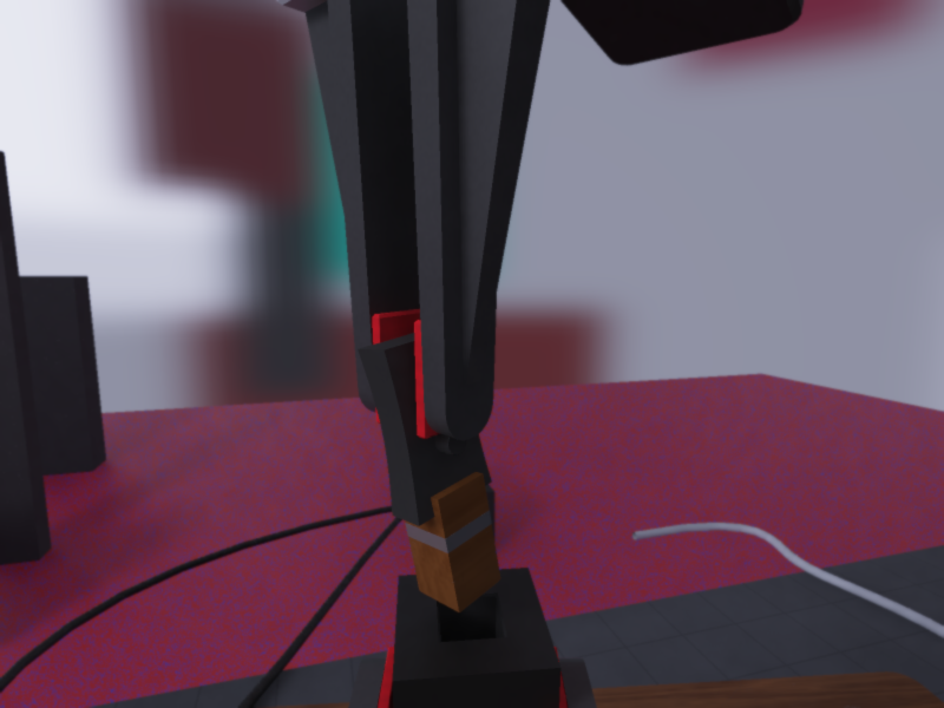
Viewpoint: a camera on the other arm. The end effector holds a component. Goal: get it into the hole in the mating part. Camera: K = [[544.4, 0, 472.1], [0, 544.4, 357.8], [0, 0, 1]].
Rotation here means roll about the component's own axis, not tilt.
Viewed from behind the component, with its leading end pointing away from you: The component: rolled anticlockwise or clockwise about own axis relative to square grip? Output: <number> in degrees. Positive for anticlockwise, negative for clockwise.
-2
